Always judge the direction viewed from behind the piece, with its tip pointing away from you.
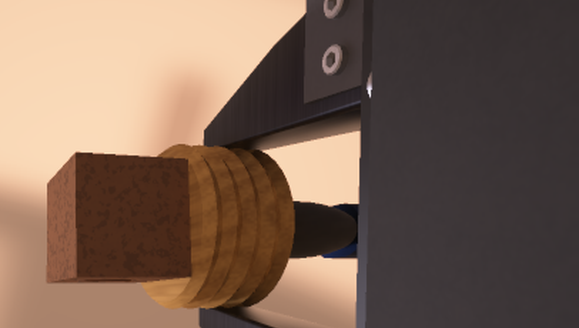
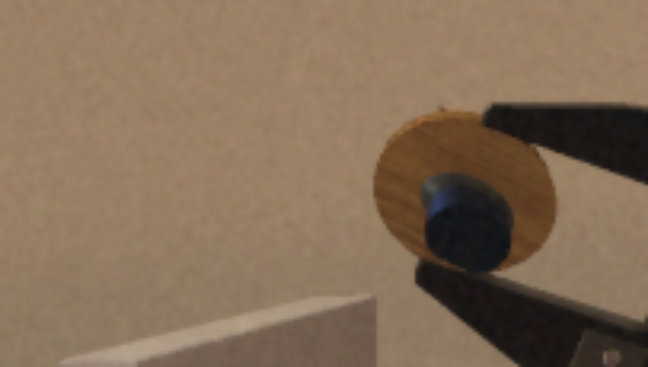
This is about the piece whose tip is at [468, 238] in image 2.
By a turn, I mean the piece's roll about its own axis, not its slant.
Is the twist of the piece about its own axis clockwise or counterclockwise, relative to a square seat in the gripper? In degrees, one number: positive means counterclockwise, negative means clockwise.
8
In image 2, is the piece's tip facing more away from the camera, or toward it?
toward
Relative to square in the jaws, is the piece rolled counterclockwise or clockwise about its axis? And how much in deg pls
counterclockwise, 8°
